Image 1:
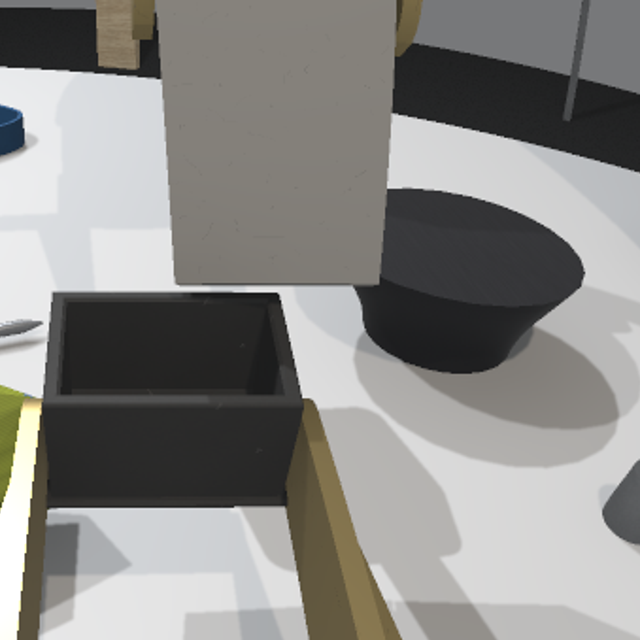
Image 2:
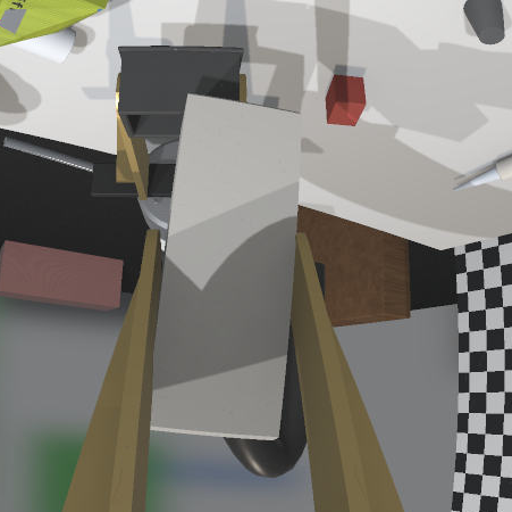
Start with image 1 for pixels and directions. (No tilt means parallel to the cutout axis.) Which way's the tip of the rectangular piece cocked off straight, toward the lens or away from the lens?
Toward
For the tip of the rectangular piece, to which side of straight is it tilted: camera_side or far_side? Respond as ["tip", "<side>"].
["tip", "camera_side"]
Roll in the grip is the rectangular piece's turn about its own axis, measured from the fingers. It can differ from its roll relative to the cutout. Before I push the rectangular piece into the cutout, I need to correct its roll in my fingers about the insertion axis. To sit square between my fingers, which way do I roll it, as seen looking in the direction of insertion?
Counterclockwise
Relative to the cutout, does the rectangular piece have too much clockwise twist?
Yes.
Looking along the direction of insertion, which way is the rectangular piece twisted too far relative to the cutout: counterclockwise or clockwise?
clockwise
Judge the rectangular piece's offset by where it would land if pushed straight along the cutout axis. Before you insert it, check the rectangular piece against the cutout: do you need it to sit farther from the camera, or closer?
Closer
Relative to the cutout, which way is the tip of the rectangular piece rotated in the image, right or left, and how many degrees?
Right, 6.6 degrees
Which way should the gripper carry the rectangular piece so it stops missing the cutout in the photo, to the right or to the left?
It should carry it to the left.
